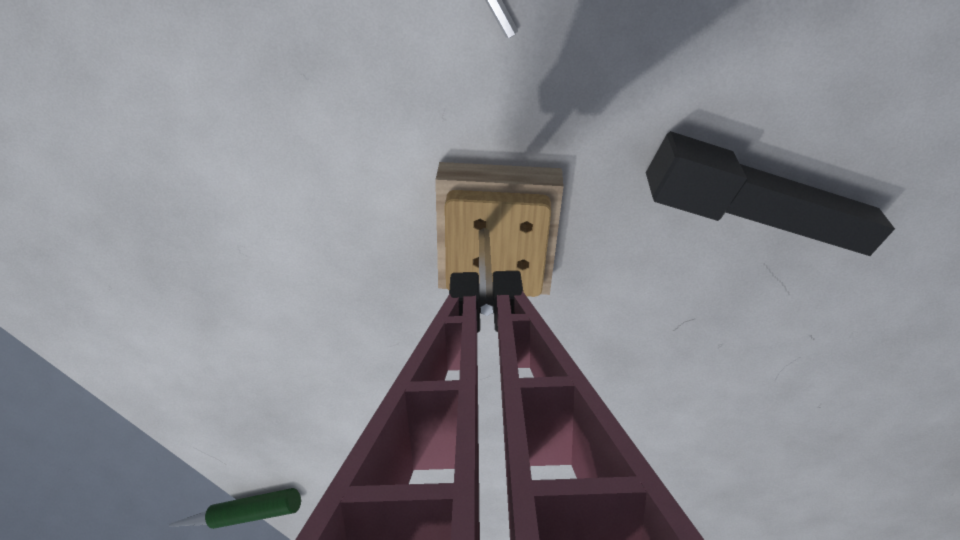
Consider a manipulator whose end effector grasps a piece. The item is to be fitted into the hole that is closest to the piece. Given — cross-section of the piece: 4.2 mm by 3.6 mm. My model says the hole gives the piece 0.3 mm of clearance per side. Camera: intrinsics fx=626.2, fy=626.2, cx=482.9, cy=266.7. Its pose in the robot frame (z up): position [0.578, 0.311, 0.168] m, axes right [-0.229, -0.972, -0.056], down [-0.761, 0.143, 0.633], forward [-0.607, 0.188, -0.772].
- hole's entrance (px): [480, 224]
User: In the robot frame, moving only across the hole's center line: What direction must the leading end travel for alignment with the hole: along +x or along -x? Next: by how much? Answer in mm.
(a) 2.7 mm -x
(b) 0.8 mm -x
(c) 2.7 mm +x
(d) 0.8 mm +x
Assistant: c
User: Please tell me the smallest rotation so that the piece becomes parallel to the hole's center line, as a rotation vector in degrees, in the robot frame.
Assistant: [-7, -12, 0]
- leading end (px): [484, 233]
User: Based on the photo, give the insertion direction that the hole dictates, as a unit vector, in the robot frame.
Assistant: [0.00, 0.00, -1.00]
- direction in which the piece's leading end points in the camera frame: [-0.01, -0.44, 0.90]
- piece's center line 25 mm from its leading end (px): [485, 265]
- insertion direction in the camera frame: [0.06, -0.63, 0.77]
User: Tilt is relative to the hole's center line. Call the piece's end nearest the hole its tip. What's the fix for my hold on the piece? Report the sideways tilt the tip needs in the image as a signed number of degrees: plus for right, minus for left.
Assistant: 2.8°
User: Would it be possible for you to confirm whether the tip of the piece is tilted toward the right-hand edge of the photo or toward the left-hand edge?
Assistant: It is tilted toward the left-hand edge.
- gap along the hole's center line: 1.5 mm
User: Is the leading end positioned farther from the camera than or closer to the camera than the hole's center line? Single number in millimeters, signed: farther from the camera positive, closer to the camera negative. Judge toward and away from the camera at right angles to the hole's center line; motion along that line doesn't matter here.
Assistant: 2.3
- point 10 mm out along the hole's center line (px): [478, 242]
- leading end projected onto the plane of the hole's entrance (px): [484, 230]
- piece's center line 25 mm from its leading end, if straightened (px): [479, 281]
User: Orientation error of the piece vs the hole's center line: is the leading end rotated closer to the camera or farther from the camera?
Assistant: farther
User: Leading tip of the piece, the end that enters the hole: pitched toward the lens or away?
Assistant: Away
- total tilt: 14.0°
